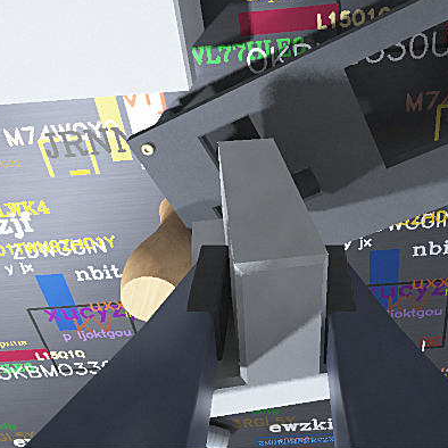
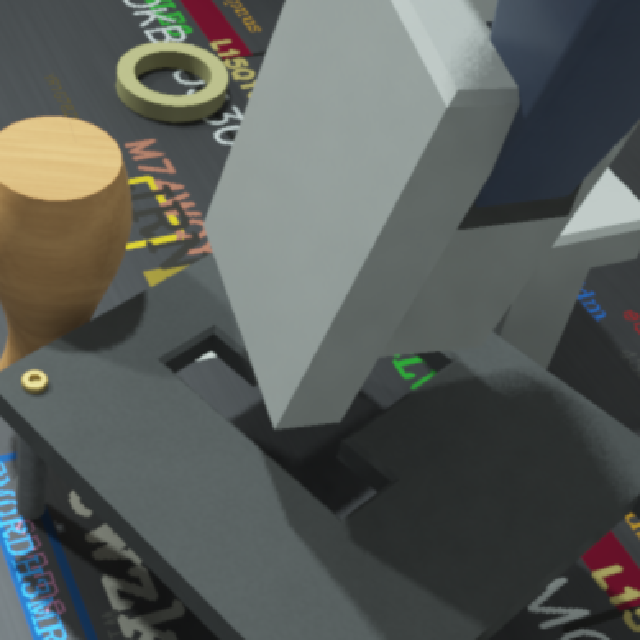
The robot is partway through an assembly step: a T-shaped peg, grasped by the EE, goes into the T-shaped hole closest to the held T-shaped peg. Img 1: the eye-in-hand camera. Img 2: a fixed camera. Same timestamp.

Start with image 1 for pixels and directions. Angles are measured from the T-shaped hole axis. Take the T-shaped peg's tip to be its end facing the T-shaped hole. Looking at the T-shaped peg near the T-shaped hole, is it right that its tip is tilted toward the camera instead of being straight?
No
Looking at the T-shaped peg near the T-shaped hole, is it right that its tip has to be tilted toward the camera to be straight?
Yes
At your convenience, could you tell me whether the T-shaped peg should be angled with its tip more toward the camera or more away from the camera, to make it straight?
Toward
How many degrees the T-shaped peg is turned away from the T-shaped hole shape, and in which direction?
26° clockwise
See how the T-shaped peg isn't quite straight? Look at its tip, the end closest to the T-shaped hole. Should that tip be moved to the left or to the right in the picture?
Right
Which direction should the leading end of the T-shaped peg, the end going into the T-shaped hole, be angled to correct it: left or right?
right
